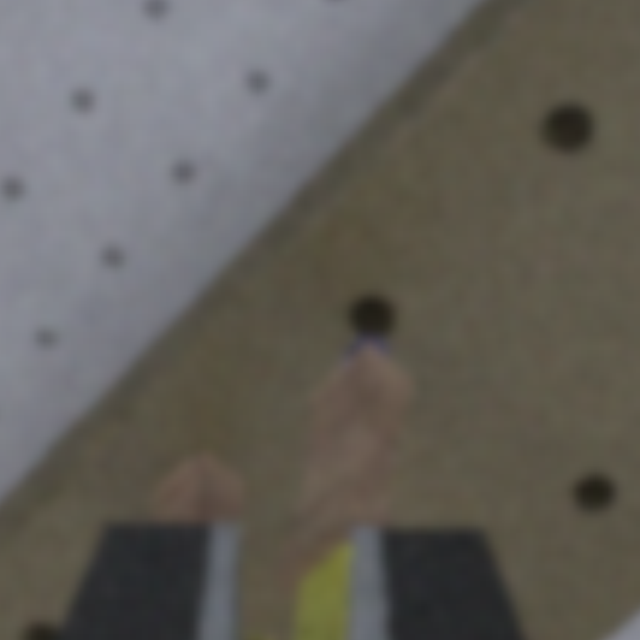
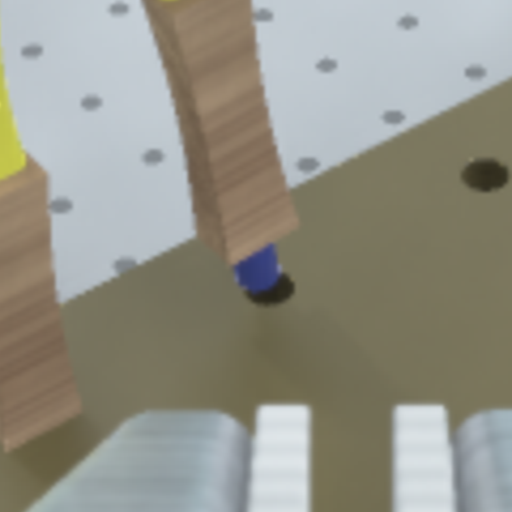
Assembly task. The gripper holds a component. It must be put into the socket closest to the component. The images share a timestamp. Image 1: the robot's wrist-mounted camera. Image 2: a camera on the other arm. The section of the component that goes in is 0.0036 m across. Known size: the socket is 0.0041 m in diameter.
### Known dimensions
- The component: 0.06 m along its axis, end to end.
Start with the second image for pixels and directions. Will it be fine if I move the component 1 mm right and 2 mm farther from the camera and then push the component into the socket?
No. Tilt the component's back end 6° right, pivoting on its tip. Then make that move, and push it straight in.

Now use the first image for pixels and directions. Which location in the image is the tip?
[369, 354]

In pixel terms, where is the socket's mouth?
[372, 319]

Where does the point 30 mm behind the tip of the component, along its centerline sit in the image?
[331, 571]

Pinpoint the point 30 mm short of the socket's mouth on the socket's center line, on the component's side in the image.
[380, 528]

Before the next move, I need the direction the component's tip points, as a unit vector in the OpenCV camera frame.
[0.10, -0.57, 0.82]

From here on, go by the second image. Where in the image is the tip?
[258, 277]

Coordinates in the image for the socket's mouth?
[268, 287]

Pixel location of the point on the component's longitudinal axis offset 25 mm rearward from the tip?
[205, 35]

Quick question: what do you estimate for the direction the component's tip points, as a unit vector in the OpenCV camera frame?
[0.11, 0.78, 0.62]

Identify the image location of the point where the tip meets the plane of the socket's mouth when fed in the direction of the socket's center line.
[260, 302]

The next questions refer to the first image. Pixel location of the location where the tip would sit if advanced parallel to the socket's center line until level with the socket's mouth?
[368, 337]
